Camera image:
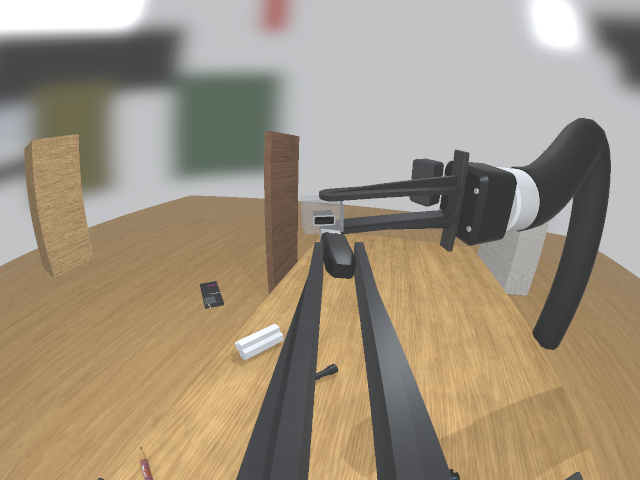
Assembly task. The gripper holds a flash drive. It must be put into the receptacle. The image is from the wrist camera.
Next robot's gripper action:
Roll the flash drive 10.9 degrees counterclockwise, as seen from its back end. Move the flash drive 0.9 mm left and 3.0 mm to the near side. Then guide it straight in.
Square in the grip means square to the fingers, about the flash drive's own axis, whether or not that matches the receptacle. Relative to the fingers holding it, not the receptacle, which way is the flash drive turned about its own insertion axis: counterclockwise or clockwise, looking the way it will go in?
Clockwise
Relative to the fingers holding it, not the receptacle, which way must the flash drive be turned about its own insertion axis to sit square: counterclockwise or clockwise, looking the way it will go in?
Counterclockwise
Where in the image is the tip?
(329, 232)
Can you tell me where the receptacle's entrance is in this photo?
(324, 220)
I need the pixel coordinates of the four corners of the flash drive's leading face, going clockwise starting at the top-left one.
(320, 228), (339, 230), (338, 237), (319, 235)
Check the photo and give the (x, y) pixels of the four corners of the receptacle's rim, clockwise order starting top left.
(314, 217), (334, 216), (333, 223), (314, 224)
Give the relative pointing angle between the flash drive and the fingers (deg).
9.4 degrees
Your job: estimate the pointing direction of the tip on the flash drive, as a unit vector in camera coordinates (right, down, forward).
[-0.13, -0.42, 0.90]
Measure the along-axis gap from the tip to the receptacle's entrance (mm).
13.5 mm
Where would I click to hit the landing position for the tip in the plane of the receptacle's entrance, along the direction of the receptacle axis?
(326, 224)
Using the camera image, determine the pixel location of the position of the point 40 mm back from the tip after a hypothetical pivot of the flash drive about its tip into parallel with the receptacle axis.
(340, 268)
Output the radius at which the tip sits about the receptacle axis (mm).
3.2 mm
